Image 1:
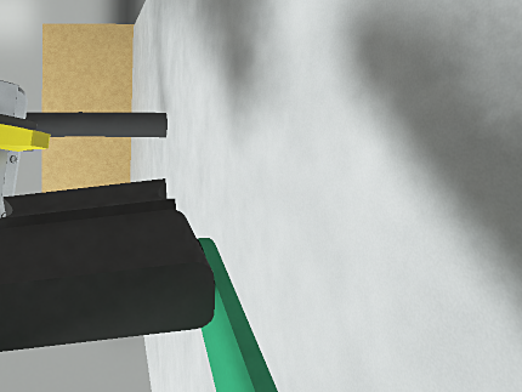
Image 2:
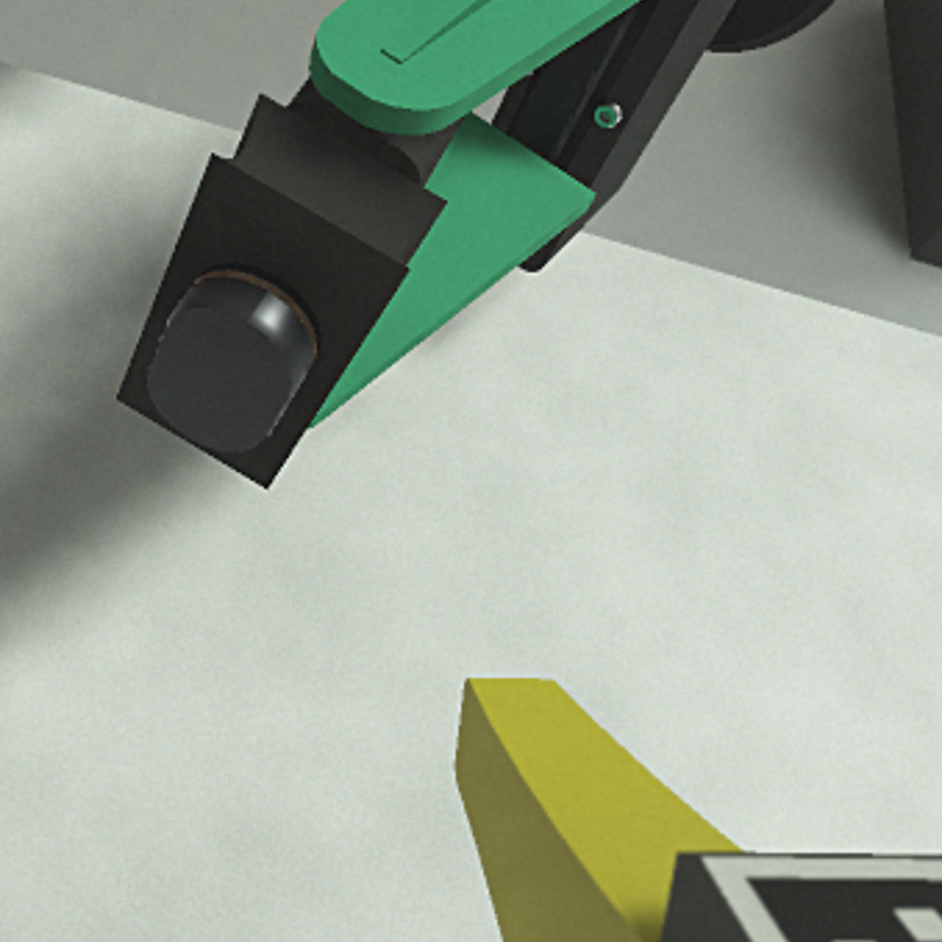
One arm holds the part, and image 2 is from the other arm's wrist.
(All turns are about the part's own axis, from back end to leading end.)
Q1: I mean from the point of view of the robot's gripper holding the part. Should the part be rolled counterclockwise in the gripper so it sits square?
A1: no
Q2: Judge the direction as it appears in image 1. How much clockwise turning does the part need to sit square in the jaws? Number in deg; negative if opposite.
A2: 6
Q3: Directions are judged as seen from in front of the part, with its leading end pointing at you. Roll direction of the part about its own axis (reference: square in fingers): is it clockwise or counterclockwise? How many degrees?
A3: clockwise, 6°
